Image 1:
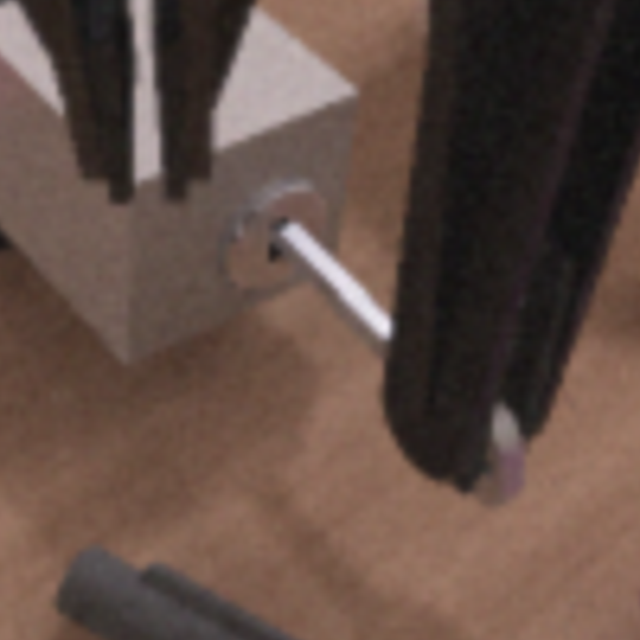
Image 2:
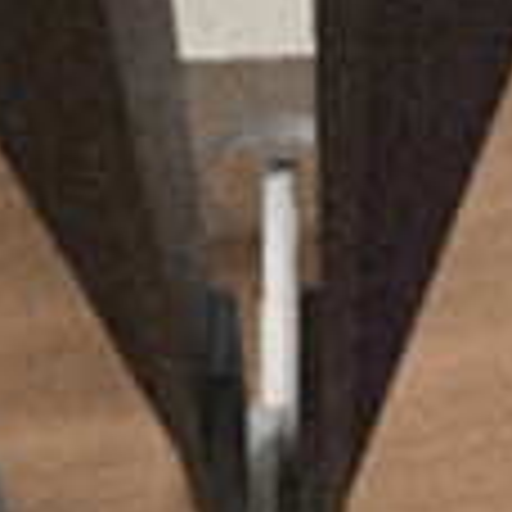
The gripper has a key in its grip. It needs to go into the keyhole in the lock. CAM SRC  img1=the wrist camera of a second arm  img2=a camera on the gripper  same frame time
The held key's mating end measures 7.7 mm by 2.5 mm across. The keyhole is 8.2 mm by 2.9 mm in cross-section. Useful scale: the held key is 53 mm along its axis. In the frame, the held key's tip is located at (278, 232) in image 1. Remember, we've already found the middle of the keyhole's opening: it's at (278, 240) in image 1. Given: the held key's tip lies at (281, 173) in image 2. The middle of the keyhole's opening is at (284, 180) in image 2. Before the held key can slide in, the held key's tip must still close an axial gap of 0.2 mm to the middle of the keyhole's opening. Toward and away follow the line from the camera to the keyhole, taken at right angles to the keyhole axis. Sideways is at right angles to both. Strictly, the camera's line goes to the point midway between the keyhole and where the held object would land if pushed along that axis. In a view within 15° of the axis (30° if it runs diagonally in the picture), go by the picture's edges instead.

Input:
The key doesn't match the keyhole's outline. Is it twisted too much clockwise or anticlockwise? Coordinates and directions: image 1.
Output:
anticlockwise
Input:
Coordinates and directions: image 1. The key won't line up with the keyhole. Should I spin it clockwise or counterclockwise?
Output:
Spin it 11° clockwise.
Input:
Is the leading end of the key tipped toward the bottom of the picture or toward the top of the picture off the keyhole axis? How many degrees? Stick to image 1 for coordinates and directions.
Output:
up, 3 degrees
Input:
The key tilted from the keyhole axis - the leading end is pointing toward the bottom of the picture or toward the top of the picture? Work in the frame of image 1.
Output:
up
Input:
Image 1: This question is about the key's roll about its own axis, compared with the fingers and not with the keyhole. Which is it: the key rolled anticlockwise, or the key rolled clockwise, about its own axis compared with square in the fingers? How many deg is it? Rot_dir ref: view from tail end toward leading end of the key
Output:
anticlockwise, 11 degrees
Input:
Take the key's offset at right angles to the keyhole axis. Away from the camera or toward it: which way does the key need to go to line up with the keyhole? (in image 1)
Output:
away
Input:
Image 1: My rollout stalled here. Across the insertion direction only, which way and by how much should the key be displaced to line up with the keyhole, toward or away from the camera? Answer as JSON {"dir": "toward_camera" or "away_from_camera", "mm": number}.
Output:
{"dir": "away_from_camera", "mm": 1.6}
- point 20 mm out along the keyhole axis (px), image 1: (365, 321)
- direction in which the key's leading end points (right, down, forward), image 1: [-0.54, -0.59, 0.60]
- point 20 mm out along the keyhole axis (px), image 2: (290, 327)
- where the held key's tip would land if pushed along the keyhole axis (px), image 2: (281, 171)
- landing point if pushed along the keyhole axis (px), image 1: (277, 231)
